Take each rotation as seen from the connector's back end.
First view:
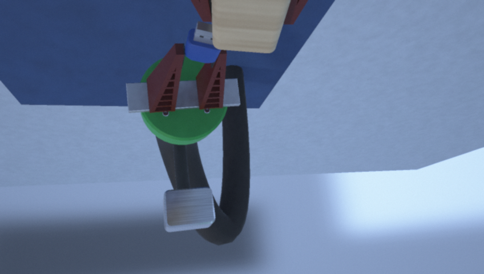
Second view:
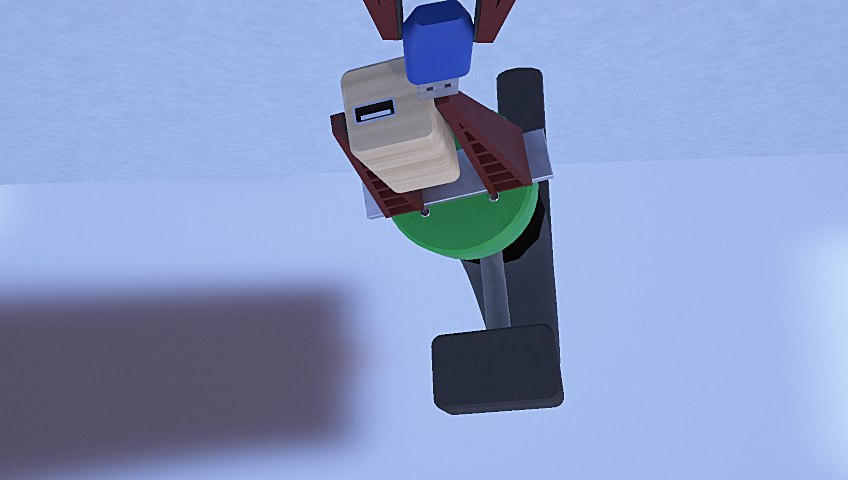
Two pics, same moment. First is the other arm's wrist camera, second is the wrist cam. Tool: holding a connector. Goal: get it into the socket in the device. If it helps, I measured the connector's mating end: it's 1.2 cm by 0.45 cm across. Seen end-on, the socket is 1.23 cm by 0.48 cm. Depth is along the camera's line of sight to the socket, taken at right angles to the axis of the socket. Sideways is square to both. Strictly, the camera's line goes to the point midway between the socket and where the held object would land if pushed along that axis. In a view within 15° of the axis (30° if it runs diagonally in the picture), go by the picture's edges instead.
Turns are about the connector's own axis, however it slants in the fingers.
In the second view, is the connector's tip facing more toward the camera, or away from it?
away

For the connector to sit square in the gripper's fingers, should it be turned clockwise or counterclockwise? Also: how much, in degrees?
clockwise, 14.5 degrees

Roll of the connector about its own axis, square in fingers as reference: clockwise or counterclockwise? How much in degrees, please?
counterclockwise, 14.5 degrees
